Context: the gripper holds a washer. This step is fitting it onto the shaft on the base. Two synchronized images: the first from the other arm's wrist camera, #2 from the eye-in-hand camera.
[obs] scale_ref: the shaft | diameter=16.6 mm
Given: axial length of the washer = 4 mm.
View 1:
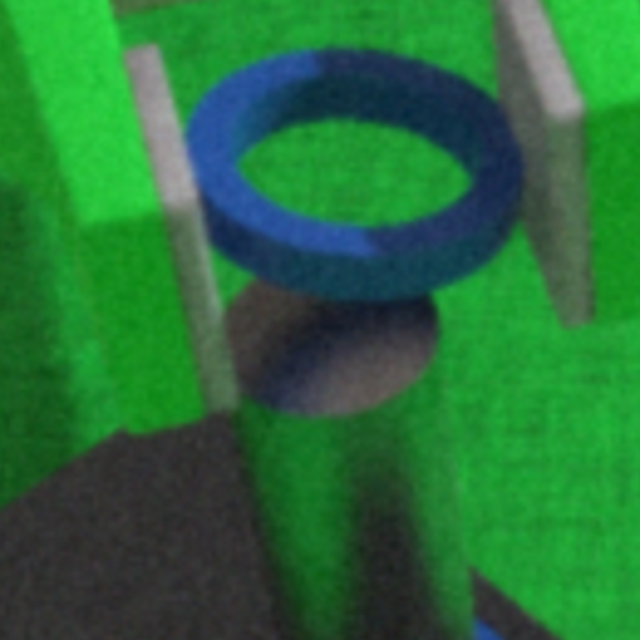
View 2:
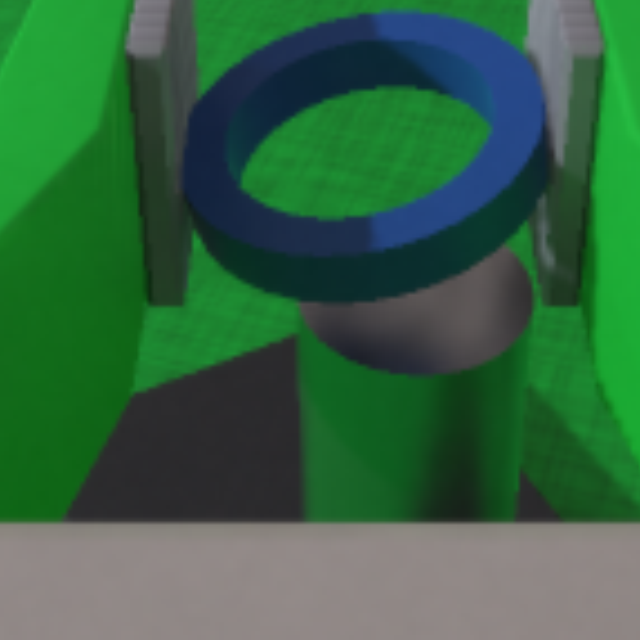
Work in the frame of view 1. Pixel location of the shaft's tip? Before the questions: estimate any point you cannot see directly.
(327, 332)
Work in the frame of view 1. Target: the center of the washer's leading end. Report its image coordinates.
(351, 195)
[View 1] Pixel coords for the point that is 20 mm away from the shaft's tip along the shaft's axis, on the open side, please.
(295, 128)
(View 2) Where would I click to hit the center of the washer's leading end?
(369, 172)
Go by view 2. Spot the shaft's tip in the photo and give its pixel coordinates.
(415, 290)
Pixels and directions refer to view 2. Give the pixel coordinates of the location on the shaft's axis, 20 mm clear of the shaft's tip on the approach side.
(423, 48)
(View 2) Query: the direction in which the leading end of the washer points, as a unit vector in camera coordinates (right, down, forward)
[0.18, 0.80, 0.57]
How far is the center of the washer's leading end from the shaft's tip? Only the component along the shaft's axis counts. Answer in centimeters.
1.14 cm
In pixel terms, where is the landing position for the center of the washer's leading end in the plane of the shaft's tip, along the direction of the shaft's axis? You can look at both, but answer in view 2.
(368, 305)
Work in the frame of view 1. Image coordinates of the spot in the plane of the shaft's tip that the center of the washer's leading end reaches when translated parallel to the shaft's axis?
(367, 307)
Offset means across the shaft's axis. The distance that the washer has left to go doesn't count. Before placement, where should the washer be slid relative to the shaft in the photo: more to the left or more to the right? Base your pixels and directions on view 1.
It should be slid more to the left.
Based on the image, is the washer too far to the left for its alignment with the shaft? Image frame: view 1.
No
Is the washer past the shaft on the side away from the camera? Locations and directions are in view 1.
Yes
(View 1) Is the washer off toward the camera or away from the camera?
away from the camera
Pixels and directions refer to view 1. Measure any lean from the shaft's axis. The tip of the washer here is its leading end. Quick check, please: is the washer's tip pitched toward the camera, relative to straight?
Yes
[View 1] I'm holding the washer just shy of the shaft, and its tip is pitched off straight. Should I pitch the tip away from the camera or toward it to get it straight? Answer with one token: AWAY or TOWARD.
AWAY
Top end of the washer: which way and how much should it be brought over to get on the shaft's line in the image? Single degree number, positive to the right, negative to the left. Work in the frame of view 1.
-10°
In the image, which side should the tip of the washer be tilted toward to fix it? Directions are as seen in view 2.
Left
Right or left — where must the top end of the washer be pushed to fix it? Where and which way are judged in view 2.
It must be pushed to the right.
